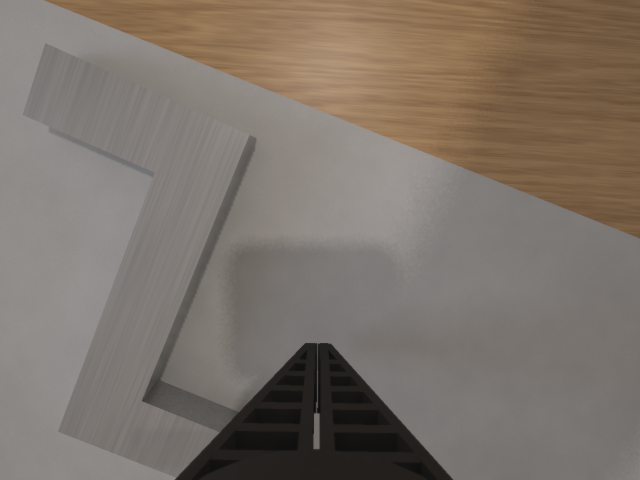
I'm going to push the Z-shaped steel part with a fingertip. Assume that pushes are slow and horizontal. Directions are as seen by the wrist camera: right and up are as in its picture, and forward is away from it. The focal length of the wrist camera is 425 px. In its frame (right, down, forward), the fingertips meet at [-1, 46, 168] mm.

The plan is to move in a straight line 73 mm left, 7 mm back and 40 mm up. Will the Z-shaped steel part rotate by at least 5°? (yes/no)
yes
